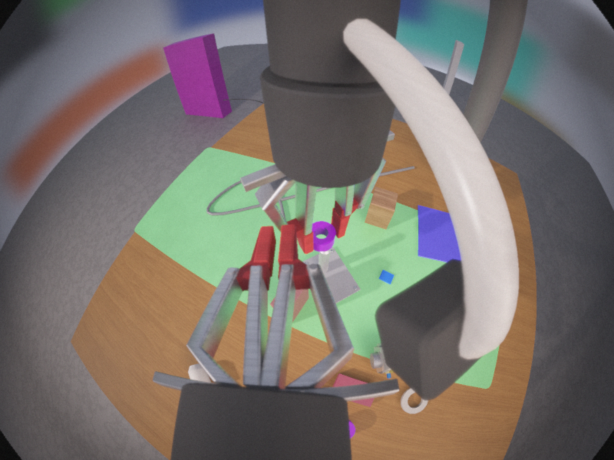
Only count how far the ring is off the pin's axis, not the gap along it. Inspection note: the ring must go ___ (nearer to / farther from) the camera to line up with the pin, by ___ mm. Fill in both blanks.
Farther from, 2.5 mm
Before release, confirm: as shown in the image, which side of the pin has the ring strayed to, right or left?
Left
